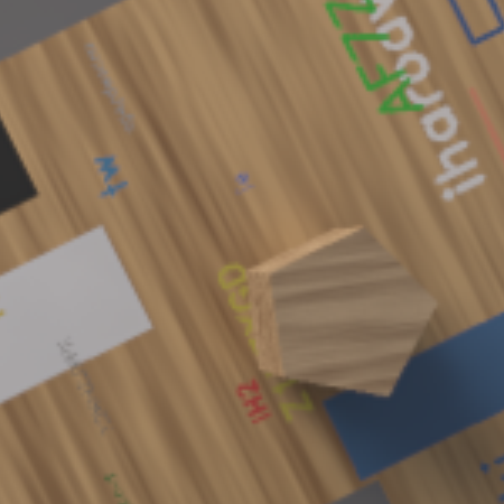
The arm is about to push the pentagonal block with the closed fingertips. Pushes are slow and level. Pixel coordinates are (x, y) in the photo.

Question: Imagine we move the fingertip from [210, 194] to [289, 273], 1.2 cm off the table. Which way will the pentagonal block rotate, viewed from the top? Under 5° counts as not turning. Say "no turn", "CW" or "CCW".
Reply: no turn
